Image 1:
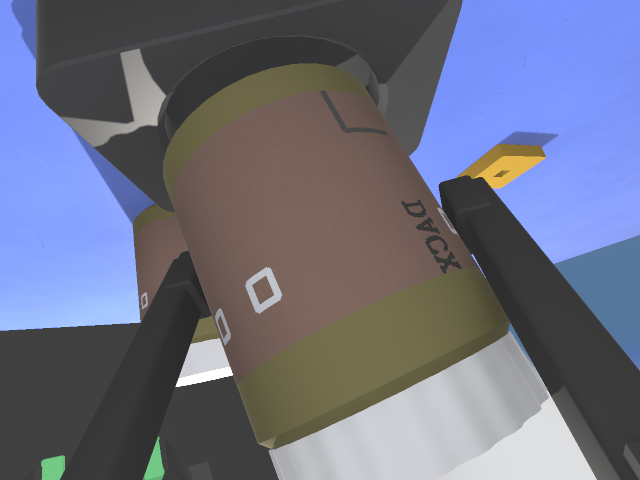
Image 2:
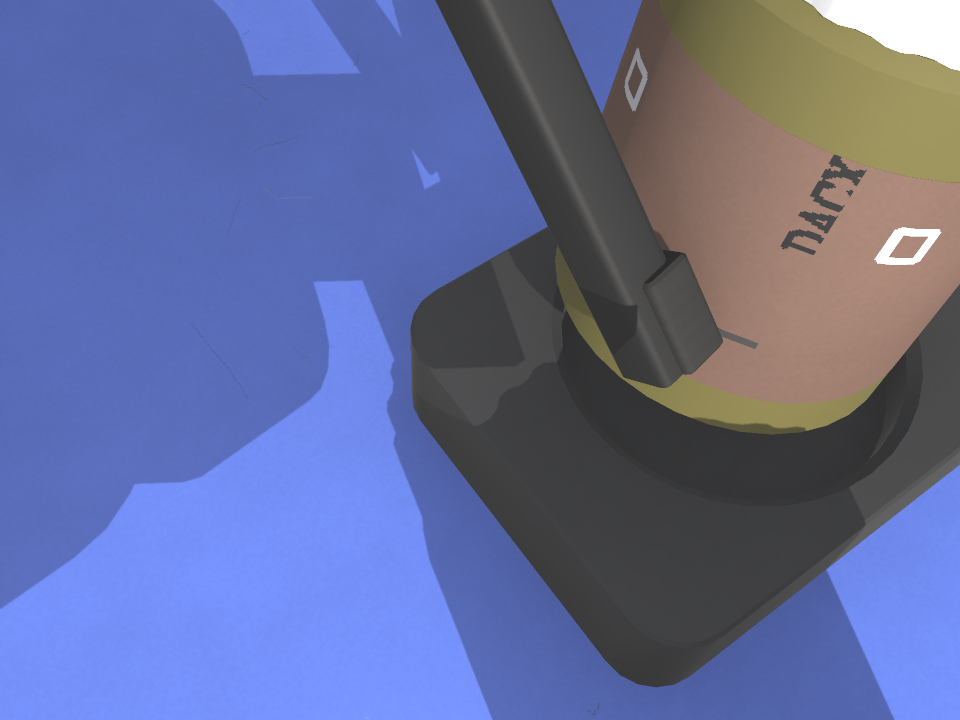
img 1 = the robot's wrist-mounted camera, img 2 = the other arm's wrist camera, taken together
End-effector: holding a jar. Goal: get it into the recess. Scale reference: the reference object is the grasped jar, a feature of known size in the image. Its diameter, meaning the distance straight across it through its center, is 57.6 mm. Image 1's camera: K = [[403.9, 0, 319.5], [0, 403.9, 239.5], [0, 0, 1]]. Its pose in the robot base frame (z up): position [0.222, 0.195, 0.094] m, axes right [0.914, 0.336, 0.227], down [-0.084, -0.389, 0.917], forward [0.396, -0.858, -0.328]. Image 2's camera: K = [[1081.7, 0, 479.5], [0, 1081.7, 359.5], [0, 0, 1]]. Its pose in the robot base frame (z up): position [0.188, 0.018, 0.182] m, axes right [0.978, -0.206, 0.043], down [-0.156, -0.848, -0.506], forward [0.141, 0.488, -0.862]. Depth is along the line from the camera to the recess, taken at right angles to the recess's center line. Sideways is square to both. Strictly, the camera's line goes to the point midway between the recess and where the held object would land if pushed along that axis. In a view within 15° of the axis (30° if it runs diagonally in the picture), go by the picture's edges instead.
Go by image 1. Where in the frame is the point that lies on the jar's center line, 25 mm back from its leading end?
(309, 225)
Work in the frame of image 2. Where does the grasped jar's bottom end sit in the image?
(718, 298)
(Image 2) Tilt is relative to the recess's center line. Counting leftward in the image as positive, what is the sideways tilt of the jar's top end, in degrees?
-4.2°
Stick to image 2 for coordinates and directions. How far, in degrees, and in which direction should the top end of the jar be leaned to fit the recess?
4.2° to the left
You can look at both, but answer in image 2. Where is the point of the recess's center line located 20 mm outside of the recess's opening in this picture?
(767, 267)
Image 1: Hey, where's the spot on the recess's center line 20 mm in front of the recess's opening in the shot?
(292, 190)
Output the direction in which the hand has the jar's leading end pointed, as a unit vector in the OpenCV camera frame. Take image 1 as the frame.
[-0.42, -0.84, 0.34]
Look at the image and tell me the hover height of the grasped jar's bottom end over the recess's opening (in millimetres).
8
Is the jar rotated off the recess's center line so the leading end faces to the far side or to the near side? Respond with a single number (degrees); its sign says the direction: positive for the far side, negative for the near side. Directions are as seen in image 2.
-10.9
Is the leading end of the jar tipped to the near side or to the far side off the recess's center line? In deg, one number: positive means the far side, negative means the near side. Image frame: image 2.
-10.9
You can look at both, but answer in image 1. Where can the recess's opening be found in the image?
(278, 129)
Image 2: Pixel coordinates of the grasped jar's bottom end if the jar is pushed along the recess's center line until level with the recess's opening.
(707, 324)
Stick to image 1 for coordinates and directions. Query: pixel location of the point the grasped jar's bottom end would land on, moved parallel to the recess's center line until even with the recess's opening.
(265, 122)
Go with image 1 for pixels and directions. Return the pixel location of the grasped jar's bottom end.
(271, 148)
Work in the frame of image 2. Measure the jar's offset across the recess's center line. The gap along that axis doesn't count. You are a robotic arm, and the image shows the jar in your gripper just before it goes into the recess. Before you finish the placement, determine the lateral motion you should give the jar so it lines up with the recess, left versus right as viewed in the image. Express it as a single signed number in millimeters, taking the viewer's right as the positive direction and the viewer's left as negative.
+5 mm
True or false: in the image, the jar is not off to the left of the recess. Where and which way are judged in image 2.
False
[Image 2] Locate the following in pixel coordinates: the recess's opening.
(736, 333)
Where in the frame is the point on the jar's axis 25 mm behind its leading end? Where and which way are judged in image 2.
(778, 189)
